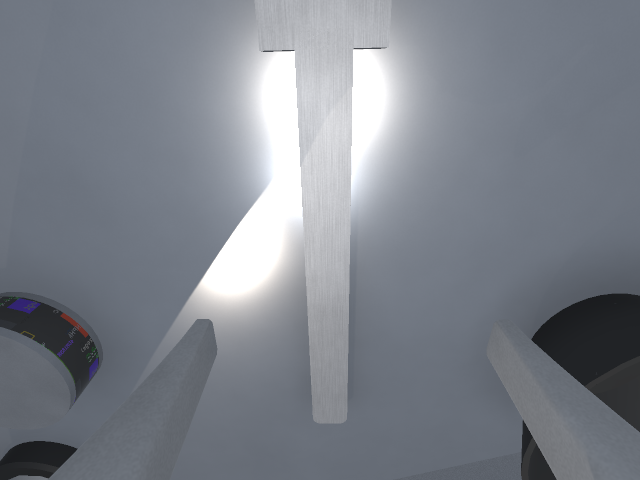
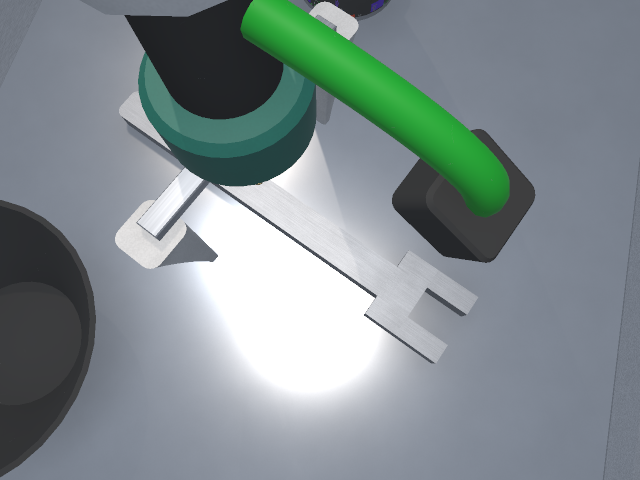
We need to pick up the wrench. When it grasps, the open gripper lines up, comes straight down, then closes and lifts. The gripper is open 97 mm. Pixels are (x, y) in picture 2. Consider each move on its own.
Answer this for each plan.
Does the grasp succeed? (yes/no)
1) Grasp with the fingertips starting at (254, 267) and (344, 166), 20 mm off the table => no
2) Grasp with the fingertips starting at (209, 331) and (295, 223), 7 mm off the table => no
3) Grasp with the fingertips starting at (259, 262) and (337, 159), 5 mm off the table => yes
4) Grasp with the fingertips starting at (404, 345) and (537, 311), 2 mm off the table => no
